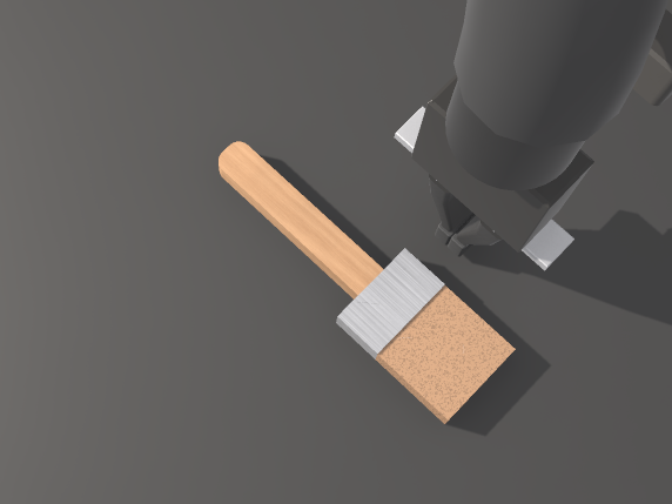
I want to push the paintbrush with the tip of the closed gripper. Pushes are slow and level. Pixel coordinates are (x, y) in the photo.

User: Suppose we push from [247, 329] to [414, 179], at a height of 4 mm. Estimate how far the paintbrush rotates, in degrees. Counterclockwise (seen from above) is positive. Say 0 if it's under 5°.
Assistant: -50
